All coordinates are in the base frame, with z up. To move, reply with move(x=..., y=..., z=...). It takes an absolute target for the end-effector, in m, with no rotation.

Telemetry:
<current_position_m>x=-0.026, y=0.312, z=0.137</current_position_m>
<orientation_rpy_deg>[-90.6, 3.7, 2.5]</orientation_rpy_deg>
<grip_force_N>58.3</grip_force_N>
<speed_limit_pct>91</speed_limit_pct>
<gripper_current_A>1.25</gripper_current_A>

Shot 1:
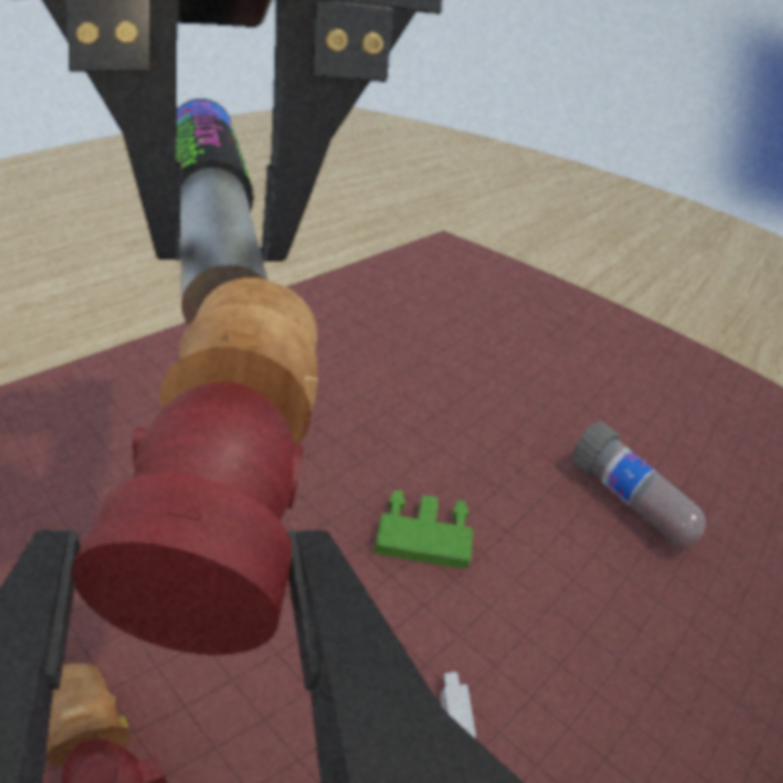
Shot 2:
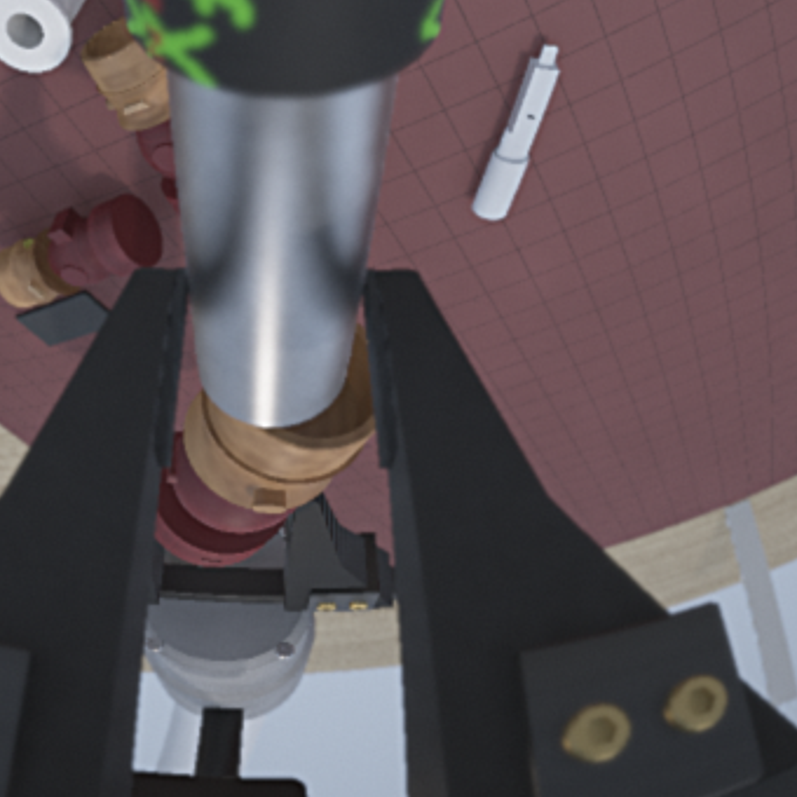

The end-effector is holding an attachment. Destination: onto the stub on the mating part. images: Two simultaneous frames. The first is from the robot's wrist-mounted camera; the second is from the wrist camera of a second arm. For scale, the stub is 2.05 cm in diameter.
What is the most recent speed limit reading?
91%
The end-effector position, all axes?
x=-0.026, y=0.312, z=0.137
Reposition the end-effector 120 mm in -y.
move(x=-0.026, y=0.192, z=0.137)
